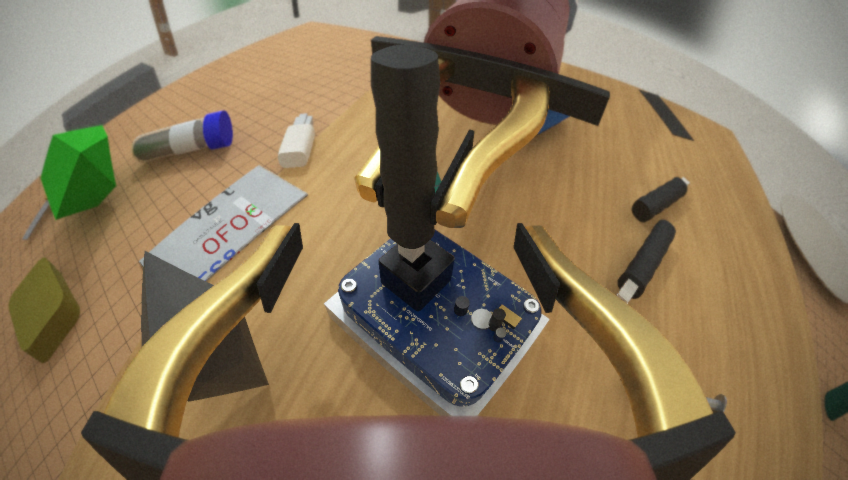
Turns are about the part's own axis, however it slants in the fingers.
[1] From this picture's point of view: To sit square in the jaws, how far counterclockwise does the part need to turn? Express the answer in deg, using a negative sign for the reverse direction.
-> 18.3

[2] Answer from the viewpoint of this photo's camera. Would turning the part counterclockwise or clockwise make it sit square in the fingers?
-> counterclockwise

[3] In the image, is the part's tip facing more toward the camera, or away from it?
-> away
